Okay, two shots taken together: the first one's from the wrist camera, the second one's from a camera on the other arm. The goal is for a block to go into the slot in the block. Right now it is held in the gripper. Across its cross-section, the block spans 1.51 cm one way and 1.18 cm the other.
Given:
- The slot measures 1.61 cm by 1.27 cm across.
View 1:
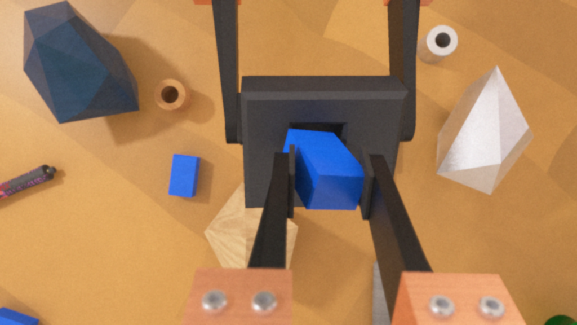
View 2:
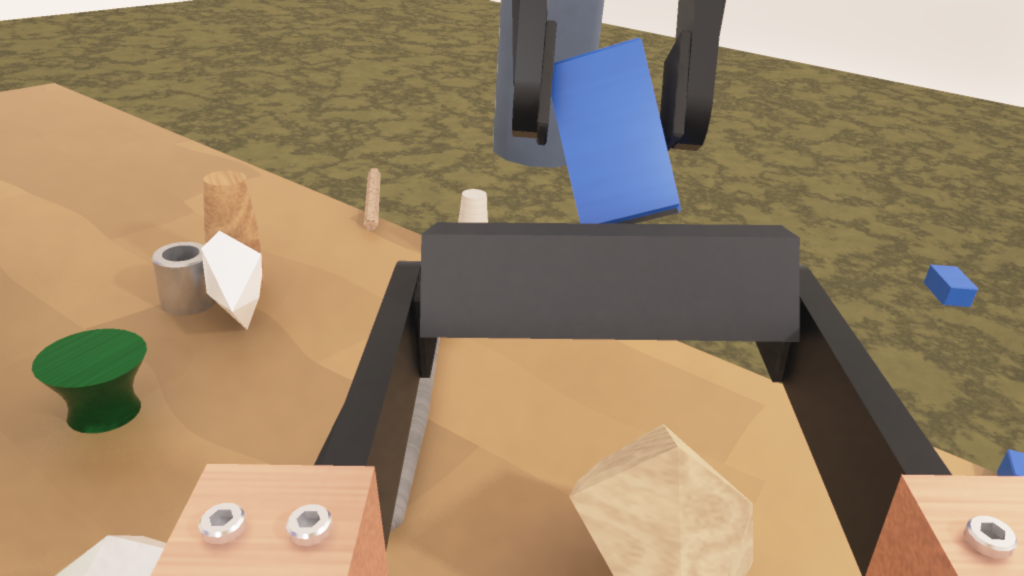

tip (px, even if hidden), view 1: (306,146)
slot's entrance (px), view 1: (317,143)
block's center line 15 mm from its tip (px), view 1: (323,171)
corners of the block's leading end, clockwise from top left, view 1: (289,129), (330,133), (322,162), (281,160)
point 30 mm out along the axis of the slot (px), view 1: (331,198)
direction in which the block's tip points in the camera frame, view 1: [-0.29, -0.50, 0.82]
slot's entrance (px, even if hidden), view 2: (609,233)
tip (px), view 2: (633,221)
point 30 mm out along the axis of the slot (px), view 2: (610,45)
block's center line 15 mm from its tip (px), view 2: (612,129)
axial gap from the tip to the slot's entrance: 2 mm
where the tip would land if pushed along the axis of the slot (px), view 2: (633,233)
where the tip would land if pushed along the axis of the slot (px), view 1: (305,143)
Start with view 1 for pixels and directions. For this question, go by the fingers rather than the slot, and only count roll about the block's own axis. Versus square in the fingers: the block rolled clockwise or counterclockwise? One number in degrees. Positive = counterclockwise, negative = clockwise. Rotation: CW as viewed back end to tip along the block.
-12
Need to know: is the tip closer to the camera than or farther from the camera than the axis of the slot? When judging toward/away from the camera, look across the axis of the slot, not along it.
closer
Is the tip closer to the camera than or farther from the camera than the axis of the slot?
closer
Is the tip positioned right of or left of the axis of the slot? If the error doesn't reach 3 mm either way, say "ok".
left
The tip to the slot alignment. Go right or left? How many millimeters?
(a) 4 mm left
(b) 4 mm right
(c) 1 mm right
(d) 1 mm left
b
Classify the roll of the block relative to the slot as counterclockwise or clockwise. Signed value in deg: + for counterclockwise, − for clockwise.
-12
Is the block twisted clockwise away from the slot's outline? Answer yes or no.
Yes
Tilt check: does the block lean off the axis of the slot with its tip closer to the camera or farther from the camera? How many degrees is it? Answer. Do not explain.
3° closer
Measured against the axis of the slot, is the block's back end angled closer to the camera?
no
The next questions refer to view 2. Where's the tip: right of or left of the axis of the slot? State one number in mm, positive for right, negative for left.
+4
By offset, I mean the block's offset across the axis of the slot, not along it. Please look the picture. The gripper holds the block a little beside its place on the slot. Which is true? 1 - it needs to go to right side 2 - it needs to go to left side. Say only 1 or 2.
2
